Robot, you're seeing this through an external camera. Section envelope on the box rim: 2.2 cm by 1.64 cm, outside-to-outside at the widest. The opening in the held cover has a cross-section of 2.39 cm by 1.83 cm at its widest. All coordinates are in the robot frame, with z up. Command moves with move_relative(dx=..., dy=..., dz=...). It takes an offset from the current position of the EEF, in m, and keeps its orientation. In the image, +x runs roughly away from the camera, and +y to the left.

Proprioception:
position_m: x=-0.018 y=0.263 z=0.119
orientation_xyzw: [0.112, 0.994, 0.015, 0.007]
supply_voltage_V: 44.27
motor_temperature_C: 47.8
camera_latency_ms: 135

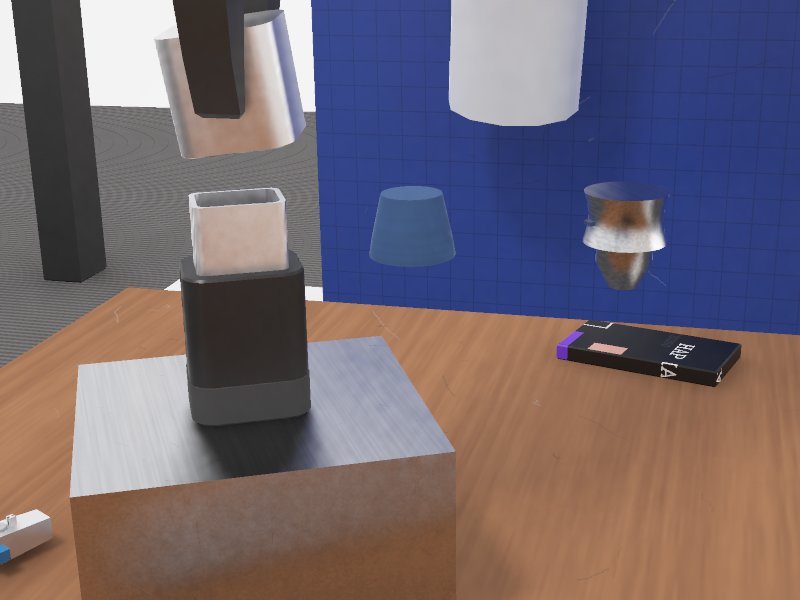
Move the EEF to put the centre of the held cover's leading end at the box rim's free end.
move_relative(dx=-0.007, dy=0.003, dz=-0.012)

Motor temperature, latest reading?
47.8 C
